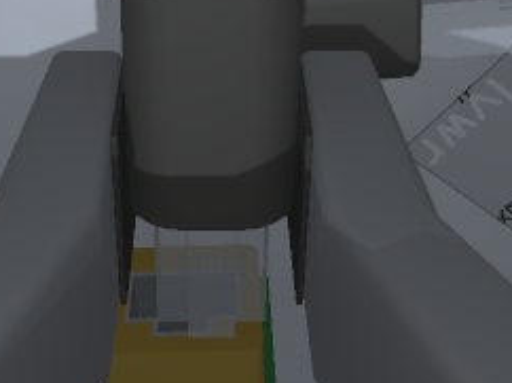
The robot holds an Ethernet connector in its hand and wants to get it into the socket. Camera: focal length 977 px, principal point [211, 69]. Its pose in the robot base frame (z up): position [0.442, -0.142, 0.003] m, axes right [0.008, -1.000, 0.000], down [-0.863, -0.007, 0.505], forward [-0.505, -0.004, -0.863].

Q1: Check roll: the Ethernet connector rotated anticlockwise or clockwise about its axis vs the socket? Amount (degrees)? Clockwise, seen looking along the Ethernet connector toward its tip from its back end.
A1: 0°
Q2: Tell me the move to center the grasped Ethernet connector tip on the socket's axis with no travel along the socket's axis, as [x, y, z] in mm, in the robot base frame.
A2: [-0.2, 3.3, -2.7]
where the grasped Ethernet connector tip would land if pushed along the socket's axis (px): [212, 311]
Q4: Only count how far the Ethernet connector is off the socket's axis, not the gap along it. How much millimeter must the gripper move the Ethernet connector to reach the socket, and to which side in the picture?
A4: 3.1 mm to the left
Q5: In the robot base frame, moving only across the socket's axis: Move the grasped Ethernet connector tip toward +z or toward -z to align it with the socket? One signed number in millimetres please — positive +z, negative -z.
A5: -2.7
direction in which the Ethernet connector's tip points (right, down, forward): [0.00, 0.86, 0.50]
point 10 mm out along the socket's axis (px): [178, 226]
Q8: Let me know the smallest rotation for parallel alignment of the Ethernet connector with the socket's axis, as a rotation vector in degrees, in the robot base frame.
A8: [0, 0, 2]
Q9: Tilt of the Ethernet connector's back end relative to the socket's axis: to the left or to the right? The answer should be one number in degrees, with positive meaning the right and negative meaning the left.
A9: 2
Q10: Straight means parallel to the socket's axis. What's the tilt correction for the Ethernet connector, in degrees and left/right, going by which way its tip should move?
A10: 2° right
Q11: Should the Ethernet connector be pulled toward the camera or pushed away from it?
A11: pushed
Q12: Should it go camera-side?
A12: No.
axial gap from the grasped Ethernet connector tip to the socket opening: 1.4 mm
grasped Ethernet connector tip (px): [211, 302]
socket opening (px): [183, 295]
